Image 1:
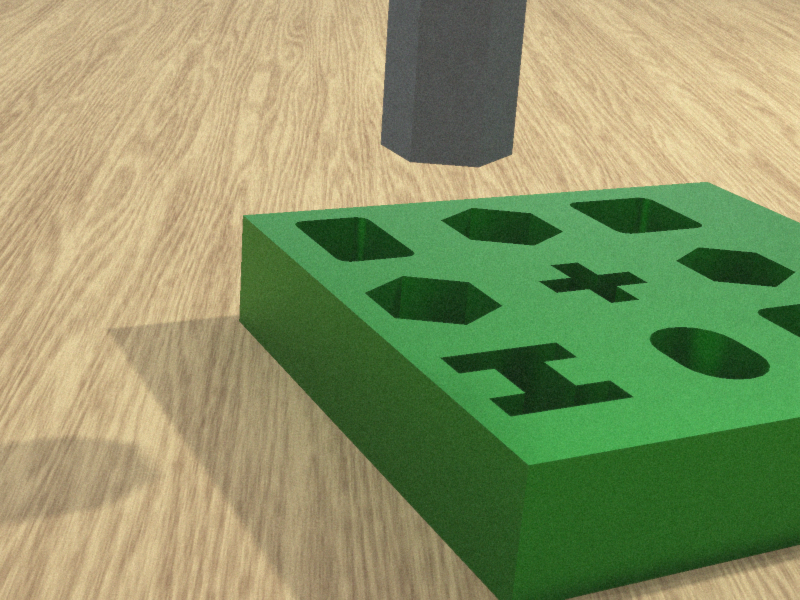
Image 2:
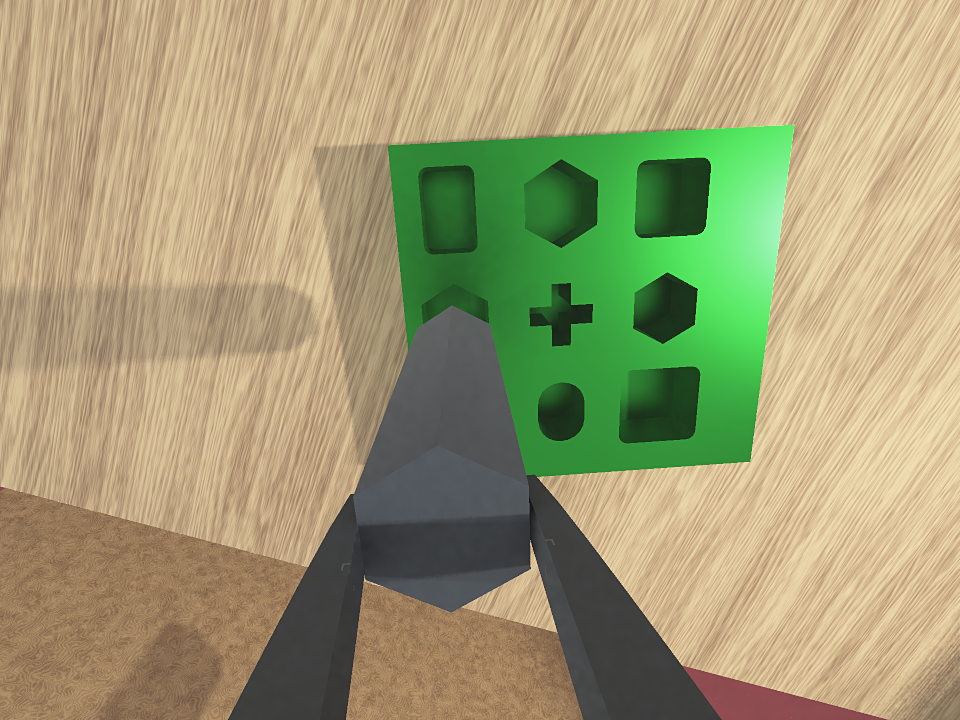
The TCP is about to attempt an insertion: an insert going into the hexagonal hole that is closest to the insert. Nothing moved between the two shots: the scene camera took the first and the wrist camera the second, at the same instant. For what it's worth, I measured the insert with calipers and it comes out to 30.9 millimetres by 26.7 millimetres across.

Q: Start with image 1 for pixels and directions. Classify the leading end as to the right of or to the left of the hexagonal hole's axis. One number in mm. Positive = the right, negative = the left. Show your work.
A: Leading end at (446, 149), hexagonal hole at (433, 299)
Gap along the axis ≈ 38.0 mm
Pushed straight in, it lands at (432, 300)
Its miss has a component of 0.7 px to the left
Scale that way ≈ 4.09 px/mm
Offset = 0.7 / 4.09 = 0.2 mm
Answer: -0.2

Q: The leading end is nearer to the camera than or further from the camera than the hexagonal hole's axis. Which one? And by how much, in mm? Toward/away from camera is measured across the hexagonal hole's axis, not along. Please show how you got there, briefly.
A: Image 1: leading end at (446, 149), hexagonal hole at (433, 299)
Image 2: leading end at (454, 346), hexagonal hole at (456, 321)
Let g be the gap along the axis, d the offset away from image 1's camera, and s the offset to the right in image 1
s ≈ -0.2 mm
In image 1 it looks 35.1 mm out along the axis: 0.93 g + 0.36 d = 35.1
In image 2 it looks 9.1 mm out along the axis: 0.22 g - 0.87 d + 0.44 s = 9.1
Solving: g = 38.1 mm, d = -0.9 mm
Answer: Nearer, 0.9 mm

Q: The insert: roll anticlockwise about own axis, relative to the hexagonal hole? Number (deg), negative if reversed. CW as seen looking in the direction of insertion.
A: 0

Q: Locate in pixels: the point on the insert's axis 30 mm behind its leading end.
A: (456, 20)

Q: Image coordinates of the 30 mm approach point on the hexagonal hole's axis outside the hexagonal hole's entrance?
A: (444, 181)

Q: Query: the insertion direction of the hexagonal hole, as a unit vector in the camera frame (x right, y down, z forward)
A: [-0.08, 0.93, 0.36]

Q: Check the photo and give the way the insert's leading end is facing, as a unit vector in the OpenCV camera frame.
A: [-0.06, 0.93, 0.36]

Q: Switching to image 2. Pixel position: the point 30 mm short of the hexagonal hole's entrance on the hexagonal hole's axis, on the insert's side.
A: (456, 338)

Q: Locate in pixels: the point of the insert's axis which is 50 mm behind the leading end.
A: (452, 395)

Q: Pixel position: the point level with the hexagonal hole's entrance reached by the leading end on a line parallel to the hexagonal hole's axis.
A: (454, 323)
